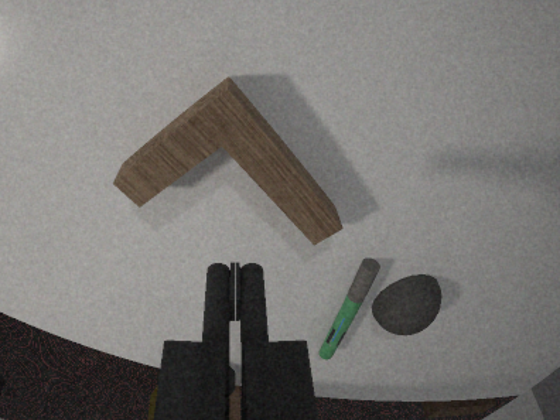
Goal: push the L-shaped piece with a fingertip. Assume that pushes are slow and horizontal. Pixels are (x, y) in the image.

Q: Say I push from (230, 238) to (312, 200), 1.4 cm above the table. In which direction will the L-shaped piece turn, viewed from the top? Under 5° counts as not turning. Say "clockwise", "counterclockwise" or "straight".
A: counterclockwise
